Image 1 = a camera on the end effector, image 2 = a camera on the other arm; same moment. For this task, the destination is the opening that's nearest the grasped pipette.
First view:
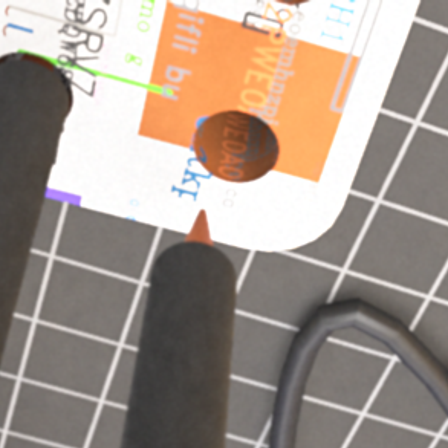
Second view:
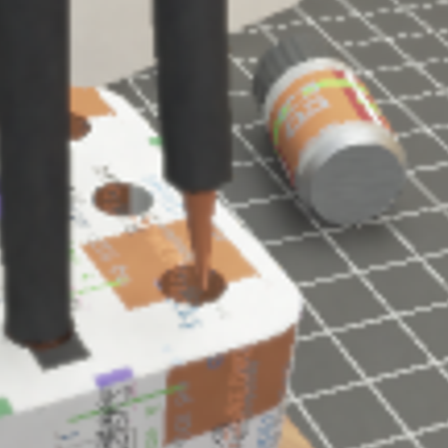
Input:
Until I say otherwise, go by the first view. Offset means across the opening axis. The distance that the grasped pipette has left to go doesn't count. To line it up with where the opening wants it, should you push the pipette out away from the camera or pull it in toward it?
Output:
Pull in
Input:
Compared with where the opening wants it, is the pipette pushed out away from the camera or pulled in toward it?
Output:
Pushed out
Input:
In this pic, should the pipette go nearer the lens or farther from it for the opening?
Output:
Nearer
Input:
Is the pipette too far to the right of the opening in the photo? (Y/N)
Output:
N
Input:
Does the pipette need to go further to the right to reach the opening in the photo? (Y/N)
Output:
Y
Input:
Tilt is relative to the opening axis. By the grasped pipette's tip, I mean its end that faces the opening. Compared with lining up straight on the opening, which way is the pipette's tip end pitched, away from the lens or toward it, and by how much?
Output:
Away from the lens, 13°
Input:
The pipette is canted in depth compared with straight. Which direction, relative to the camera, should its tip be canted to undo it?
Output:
Toward the camera
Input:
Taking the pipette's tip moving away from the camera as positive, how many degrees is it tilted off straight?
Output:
13°
